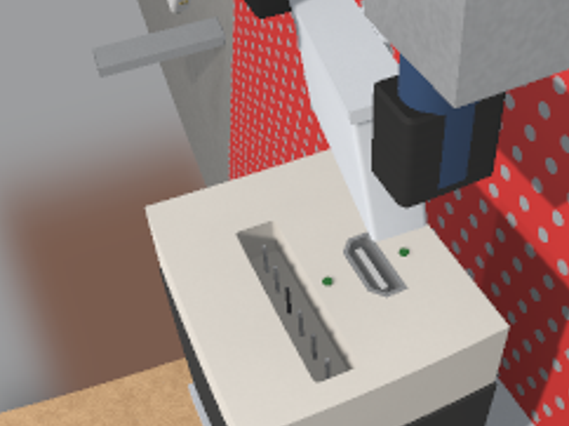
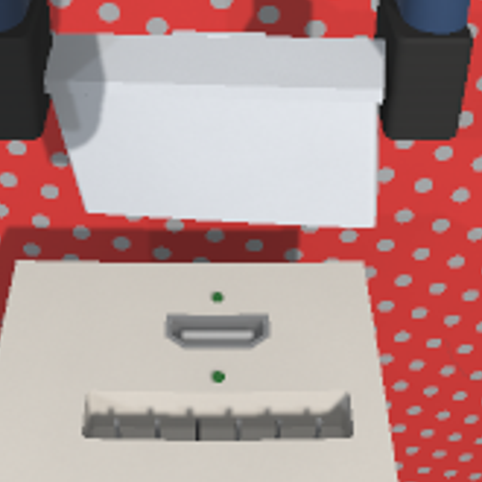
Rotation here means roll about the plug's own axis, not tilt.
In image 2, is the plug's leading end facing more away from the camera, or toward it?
Away

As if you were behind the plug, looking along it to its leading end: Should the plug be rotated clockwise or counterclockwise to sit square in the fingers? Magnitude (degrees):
Counterclockwise, 10°
